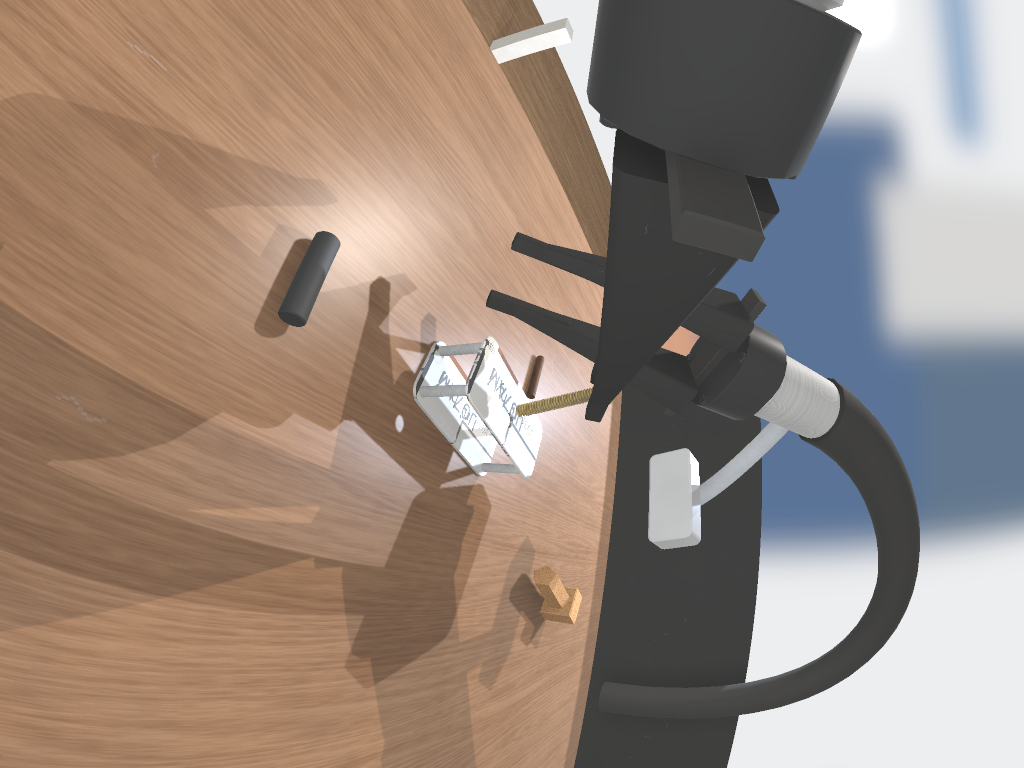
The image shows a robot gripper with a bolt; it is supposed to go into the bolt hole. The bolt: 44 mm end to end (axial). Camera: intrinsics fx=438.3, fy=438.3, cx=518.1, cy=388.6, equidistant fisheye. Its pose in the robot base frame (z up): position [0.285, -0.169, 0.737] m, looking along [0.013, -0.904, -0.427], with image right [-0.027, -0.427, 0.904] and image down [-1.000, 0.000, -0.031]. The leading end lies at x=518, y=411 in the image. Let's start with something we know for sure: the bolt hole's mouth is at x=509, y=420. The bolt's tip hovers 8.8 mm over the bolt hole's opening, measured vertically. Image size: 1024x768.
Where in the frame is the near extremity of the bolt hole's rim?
x=505, y=420
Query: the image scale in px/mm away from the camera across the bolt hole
0.9
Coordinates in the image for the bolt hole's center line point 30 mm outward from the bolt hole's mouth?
x=568, y=420
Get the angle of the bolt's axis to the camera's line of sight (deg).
64°
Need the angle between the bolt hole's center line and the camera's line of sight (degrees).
63°
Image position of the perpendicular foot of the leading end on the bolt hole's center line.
x=525, y=420
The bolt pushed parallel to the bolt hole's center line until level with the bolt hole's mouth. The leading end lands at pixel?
x=501, y=411
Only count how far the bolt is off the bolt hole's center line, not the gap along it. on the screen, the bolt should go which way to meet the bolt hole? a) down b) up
a
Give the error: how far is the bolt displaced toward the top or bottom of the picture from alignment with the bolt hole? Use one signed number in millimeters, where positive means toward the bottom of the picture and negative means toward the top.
-4.2 mm
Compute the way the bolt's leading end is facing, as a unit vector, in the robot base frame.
[-0.19, -0.02, -0.98]
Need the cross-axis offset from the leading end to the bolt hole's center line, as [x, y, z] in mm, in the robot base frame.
[-4.6, -7.5, 0.0]
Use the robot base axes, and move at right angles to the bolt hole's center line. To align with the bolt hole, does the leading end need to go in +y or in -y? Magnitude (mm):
-y, 7.5 mm
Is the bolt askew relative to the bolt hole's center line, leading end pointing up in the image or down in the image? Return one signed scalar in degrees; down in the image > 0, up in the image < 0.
11
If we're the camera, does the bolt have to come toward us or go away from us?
away from us
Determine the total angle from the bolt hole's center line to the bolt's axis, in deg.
11°
